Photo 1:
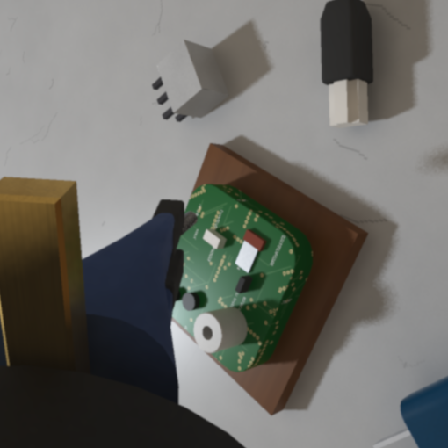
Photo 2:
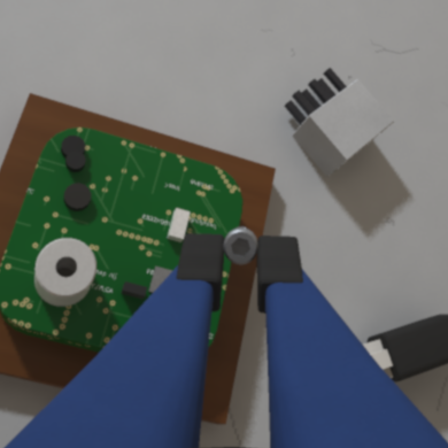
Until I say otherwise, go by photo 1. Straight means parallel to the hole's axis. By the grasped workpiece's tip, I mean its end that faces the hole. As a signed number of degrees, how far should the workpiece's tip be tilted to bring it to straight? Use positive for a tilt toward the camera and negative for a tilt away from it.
+13°
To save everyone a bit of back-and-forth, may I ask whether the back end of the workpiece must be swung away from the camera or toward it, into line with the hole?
Away
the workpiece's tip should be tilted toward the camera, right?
yes
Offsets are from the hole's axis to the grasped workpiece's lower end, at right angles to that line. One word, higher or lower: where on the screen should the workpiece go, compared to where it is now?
lower
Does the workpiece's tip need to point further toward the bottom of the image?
Yes
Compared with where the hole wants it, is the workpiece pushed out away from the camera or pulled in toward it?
Pulled in
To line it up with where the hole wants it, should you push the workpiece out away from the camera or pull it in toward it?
Push out
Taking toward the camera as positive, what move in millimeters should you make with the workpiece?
-11.6 mm
